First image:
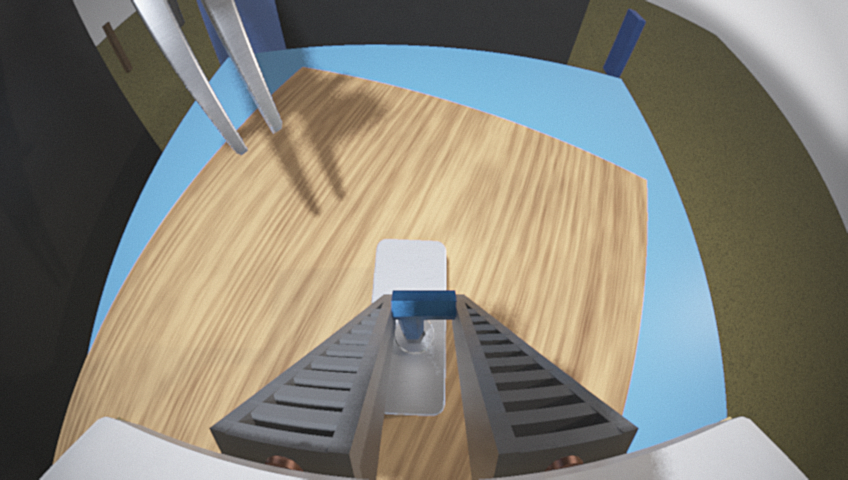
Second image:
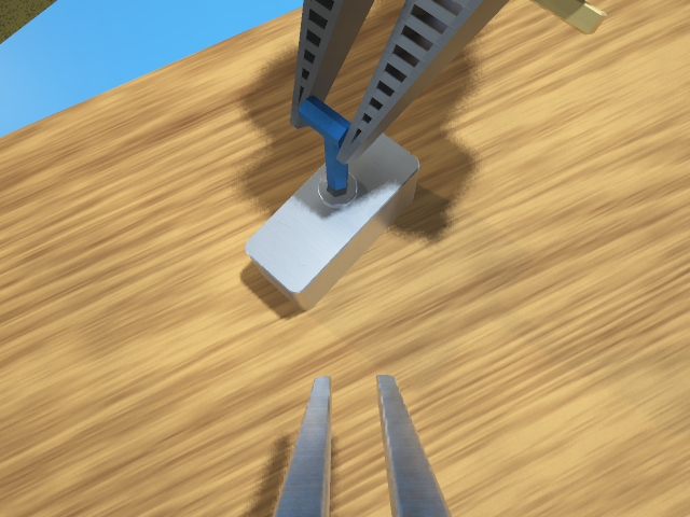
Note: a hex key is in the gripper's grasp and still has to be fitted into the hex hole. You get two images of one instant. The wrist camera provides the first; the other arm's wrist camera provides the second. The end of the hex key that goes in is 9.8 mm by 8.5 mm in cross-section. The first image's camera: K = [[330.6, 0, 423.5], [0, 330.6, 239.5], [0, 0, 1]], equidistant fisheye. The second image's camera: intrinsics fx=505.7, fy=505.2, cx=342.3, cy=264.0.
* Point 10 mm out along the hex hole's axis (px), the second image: [336, 176]
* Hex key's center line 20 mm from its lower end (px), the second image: [337, 158]
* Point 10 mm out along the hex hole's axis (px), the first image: [414, 328]
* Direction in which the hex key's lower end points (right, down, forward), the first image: [0.00, 0.45, 0.90]
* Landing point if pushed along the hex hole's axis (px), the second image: [338, 188]
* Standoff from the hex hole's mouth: 7 mm
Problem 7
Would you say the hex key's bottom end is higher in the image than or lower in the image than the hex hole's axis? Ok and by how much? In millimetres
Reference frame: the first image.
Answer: 0 mm
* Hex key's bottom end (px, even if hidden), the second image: [337, 181]
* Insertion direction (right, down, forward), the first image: [-0.04, 0.47, 0.88]
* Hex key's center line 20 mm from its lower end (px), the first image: [410, 320]
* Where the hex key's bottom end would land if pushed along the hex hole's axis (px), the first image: [412, 333]
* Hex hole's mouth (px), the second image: [337, 187]
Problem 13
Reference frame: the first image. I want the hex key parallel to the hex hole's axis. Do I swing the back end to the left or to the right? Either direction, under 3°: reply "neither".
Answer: neither
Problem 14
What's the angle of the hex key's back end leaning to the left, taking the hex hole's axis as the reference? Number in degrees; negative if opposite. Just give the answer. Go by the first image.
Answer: +2
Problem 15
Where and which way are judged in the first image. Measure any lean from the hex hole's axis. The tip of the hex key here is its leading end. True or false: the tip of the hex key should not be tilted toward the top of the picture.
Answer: True
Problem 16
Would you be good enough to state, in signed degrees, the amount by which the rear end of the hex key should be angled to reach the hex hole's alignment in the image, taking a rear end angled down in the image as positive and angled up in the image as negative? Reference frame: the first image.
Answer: -2°
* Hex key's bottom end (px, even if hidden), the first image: [412, 330]
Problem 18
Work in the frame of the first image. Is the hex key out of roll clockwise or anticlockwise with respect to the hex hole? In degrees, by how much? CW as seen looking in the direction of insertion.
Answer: 2° anticlockwise
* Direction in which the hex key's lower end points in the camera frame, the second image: [0.01, 0.30, 0.95]
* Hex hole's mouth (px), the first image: [414, 333]
